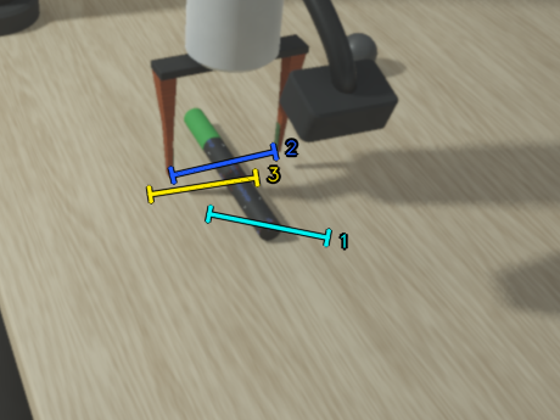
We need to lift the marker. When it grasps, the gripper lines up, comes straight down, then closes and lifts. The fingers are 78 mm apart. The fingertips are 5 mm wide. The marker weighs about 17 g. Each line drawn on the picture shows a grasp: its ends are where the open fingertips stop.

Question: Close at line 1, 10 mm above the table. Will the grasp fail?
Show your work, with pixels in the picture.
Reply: Open fingertips: (209, 213) and (327, 237)
Way in: clear.
The fingers overlap it by 6 mm from their tips.
They only catch its edge, so the first finger pushes it aside.
Answer: Yes.
